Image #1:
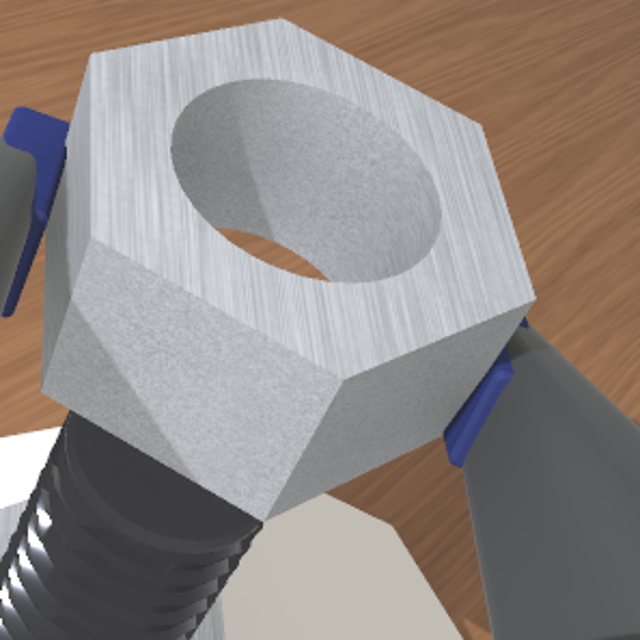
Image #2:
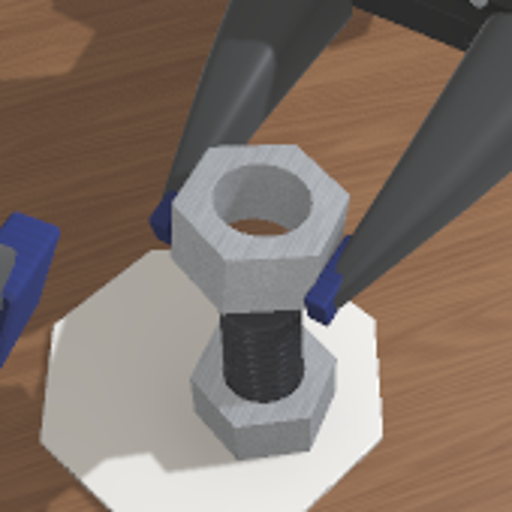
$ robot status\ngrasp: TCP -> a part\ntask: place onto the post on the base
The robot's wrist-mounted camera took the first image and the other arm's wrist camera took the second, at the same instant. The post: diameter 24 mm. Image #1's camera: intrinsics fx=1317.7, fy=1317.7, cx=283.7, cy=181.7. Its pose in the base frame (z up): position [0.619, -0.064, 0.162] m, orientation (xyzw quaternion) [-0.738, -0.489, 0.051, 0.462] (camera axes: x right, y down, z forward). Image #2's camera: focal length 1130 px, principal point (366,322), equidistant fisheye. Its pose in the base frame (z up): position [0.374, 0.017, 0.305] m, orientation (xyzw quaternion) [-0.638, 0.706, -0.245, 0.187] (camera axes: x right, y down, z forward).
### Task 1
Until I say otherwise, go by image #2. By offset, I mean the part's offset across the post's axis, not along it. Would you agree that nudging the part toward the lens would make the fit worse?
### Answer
Yes
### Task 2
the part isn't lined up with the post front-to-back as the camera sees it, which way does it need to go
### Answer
back, away from the camera
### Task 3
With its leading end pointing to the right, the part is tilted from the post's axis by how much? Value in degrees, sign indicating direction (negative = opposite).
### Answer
-6
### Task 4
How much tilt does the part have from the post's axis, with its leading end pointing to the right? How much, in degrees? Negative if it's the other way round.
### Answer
-6
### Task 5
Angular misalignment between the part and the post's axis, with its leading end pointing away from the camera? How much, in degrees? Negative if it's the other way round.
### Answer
-2
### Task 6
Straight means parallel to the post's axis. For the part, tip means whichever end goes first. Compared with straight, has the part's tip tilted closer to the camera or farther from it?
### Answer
Closer to the camera.
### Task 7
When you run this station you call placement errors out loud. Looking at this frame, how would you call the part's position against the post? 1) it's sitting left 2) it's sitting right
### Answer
1
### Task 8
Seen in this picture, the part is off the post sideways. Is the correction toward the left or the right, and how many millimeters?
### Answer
Toward the right, 1 mm
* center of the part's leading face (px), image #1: (241,321)
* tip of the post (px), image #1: (174,451)
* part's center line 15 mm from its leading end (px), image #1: (289,216)
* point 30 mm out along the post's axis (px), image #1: (282,249)
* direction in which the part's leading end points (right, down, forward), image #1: [-0.31, 0.70, 0.64]
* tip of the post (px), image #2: (260,295)
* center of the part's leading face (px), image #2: (256,253)
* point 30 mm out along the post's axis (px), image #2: (257,223)
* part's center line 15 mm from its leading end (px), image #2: (260,214)
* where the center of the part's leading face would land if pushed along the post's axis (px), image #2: (258,298)
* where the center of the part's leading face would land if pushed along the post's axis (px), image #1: (176,443)
